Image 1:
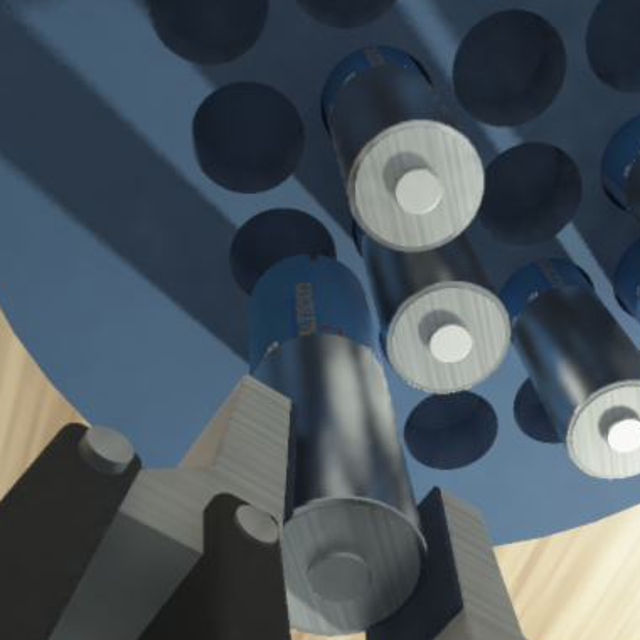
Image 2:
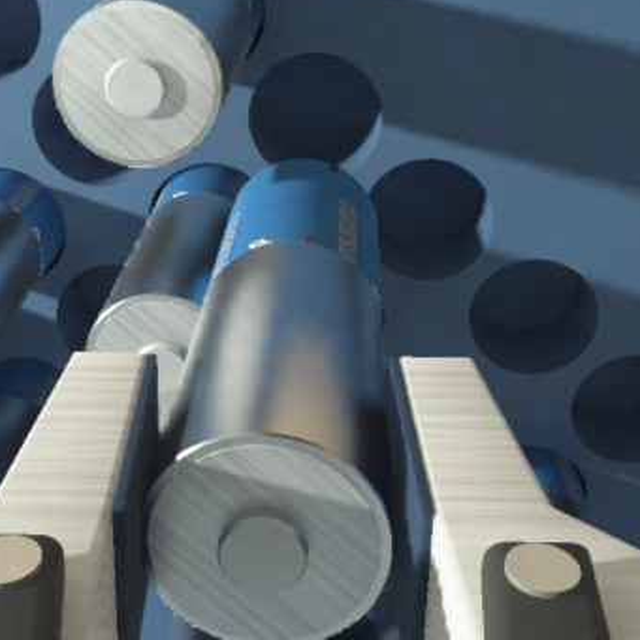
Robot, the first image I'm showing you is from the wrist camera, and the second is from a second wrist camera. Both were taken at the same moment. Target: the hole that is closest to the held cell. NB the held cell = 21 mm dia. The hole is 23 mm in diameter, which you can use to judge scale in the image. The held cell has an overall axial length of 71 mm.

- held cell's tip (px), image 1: (308, 307)
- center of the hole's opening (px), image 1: (283, 258)
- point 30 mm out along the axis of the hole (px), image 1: (287, 321)
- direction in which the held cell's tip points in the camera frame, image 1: [-0.08, -0.47, 0.88]
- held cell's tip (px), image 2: (303, 227)
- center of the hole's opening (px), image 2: (314, 118)
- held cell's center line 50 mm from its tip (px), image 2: (280, 414)
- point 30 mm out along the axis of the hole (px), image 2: (307, 174)
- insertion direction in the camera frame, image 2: [0.08, -0.34, 0.94]
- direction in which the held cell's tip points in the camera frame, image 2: [0.08, -0.34, 0.94]
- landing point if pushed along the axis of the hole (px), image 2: (312, 153)
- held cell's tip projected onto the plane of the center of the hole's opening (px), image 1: (300, 235)
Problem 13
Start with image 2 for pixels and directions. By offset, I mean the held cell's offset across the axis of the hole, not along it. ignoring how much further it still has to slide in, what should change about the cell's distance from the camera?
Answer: make it closer
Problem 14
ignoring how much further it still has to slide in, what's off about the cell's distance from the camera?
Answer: it's too far
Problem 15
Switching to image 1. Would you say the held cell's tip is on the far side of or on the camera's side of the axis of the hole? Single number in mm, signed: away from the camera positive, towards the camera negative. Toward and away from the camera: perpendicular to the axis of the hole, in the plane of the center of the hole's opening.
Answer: -4.9
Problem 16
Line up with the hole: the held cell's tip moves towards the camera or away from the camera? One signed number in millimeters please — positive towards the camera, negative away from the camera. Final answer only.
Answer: -4.9
